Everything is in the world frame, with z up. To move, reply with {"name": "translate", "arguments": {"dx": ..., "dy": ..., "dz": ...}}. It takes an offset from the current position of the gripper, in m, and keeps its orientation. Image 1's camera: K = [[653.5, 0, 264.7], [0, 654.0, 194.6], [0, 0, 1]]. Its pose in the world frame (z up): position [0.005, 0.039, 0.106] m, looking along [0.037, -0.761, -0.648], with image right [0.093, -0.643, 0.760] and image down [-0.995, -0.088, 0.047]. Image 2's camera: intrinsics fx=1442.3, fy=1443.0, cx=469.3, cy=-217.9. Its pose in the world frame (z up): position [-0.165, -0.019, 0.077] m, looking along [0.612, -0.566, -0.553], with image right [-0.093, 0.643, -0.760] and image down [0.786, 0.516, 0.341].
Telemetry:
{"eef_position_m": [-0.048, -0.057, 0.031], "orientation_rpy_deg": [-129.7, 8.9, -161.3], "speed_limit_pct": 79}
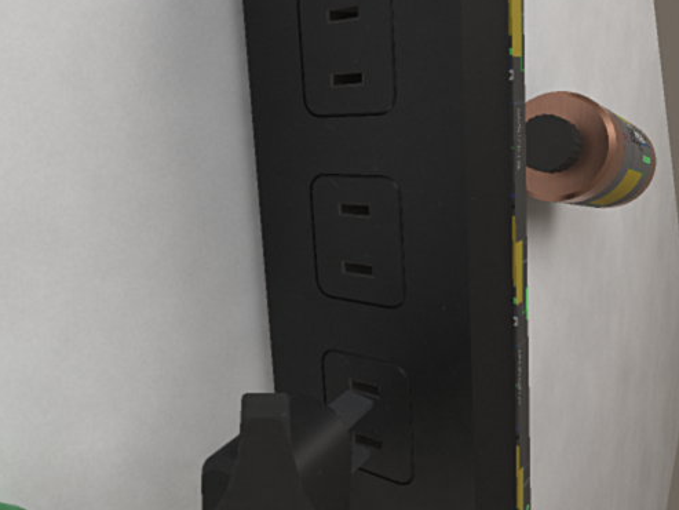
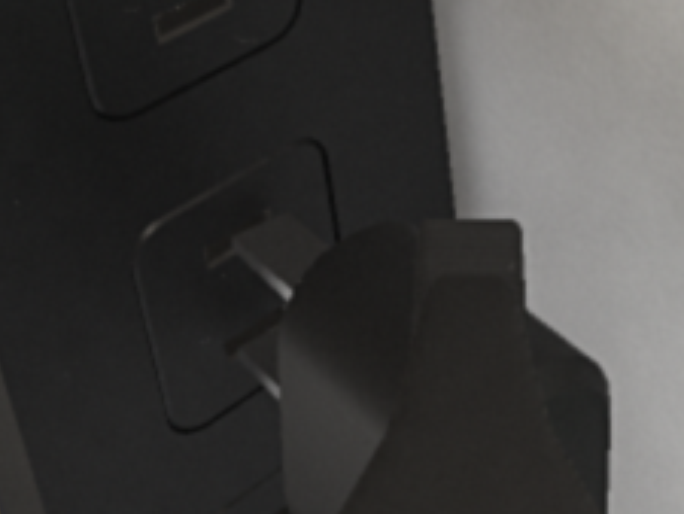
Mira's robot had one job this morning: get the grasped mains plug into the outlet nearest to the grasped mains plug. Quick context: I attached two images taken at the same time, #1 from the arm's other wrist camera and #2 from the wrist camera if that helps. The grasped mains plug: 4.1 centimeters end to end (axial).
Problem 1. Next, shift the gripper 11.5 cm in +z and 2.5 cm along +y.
{"name": "translate", "arguments": {"dx": 0.000, "dy": 0.025, "dz": 0.115}}
